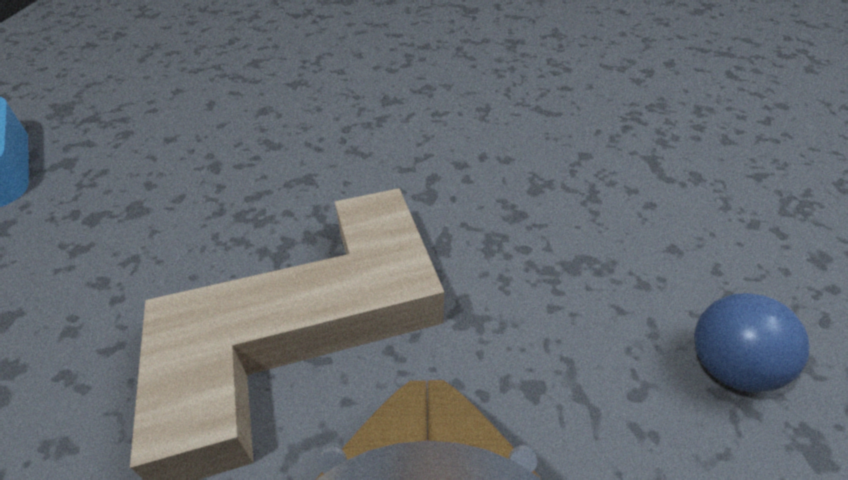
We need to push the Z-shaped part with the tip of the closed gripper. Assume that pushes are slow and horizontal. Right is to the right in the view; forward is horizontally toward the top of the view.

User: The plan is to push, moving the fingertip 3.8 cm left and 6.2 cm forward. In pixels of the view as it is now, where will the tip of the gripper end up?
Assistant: (332, 252)

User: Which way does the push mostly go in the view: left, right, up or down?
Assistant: up

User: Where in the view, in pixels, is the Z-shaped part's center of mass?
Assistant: (300, 312)

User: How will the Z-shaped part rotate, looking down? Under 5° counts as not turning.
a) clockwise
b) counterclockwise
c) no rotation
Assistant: b

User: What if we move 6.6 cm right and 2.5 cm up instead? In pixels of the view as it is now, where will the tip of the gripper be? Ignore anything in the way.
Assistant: (658, 349)

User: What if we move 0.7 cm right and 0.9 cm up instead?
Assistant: (449, 379)

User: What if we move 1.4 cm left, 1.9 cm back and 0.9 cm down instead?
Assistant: (380, 467)

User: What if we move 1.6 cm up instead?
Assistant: (426, 367)
